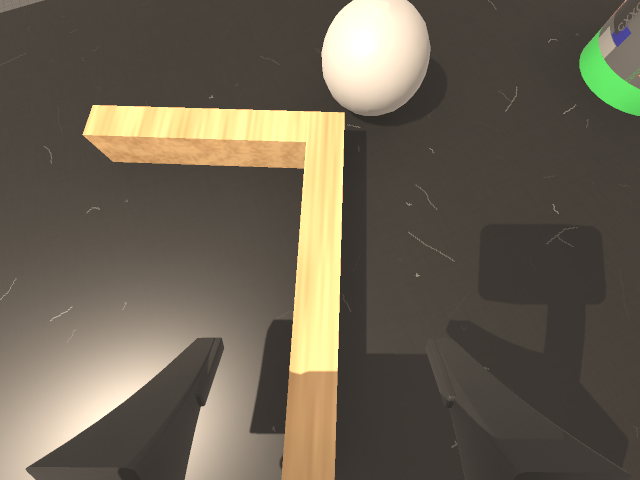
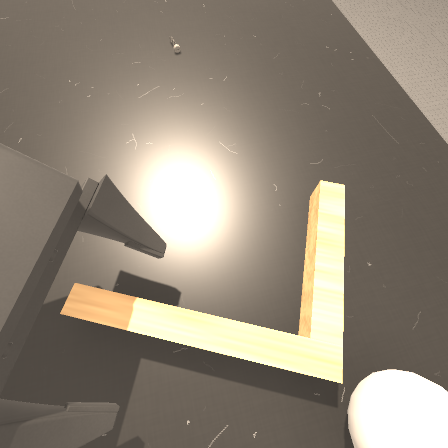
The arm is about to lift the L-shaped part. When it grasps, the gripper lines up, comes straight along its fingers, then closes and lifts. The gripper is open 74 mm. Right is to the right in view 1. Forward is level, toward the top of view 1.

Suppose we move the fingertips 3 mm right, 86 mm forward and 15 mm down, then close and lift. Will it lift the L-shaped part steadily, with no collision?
Yes
